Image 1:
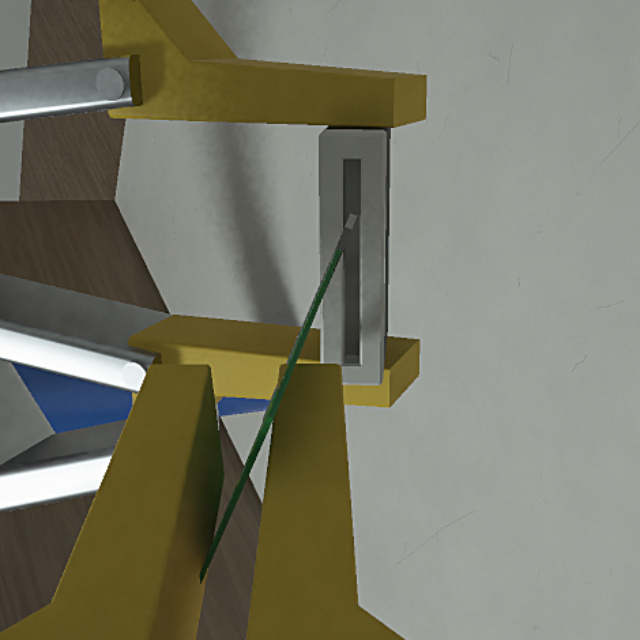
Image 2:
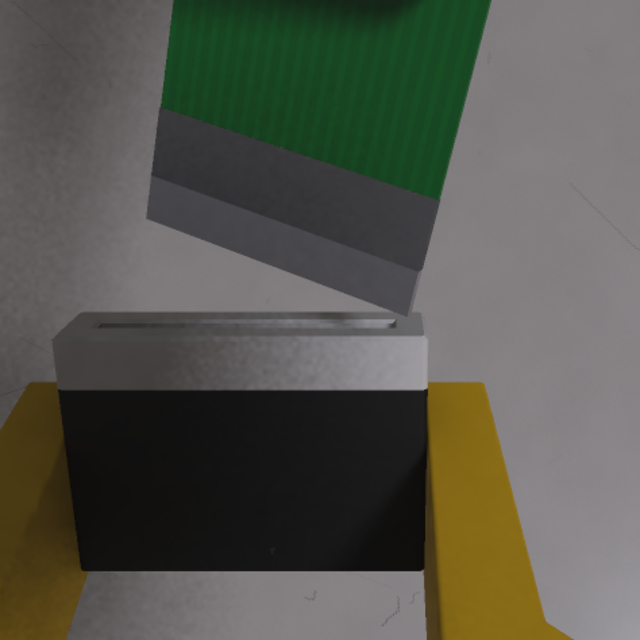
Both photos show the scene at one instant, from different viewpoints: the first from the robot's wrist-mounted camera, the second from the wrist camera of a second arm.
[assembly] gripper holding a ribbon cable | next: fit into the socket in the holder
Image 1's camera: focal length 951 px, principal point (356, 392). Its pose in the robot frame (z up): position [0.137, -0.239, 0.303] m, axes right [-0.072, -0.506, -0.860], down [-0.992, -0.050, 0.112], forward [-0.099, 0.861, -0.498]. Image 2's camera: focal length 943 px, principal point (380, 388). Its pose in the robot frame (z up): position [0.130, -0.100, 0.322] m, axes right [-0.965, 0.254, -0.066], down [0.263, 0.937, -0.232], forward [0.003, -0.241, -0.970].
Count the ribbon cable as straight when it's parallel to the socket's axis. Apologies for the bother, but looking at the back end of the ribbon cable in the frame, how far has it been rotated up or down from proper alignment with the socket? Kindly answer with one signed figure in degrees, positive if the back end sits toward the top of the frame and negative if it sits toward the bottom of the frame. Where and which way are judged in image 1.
-13°

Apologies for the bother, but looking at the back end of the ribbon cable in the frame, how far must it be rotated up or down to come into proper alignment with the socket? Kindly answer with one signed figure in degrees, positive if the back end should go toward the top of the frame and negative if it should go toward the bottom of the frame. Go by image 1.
+13°

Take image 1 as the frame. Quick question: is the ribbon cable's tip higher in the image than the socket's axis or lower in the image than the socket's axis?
Lower

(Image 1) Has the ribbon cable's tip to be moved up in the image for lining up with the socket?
Yes

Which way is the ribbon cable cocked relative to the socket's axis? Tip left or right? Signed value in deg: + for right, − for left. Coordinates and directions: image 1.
6

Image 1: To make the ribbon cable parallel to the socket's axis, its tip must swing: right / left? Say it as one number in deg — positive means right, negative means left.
-6

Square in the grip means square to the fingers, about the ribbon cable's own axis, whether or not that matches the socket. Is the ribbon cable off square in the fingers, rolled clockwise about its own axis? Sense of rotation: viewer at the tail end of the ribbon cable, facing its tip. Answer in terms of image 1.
Yes

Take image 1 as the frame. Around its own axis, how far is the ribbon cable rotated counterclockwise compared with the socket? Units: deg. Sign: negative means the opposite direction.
-23

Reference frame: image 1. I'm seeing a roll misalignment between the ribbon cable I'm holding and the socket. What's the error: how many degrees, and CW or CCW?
23° CW

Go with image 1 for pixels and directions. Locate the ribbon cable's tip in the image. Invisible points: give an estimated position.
(316, 301)

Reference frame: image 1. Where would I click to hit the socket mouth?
(351, 265)

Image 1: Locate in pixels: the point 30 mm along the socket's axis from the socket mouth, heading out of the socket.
(332, 330)

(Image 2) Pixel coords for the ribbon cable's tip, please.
(273, 264)

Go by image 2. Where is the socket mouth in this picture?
(245, 323)

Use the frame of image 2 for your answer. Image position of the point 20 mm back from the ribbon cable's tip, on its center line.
(317, 24)

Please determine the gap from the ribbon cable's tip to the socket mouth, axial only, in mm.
6.5 mm

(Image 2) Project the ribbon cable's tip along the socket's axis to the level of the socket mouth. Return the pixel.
(276, 336)

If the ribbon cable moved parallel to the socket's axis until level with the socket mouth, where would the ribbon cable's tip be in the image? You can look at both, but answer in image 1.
(321, 289)
